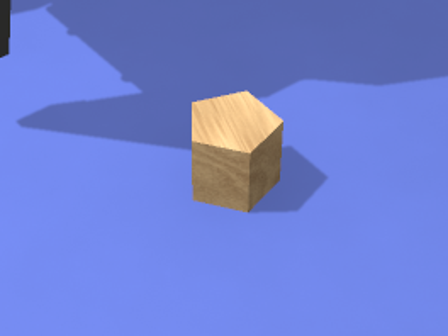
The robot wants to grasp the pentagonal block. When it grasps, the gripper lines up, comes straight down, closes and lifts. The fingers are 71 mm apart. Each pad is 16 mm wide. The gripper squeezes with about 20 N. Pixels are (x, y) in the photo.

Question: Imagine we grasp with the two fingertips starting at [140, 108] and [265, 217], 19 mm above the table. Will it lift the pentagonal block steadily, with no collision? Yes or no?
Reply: No
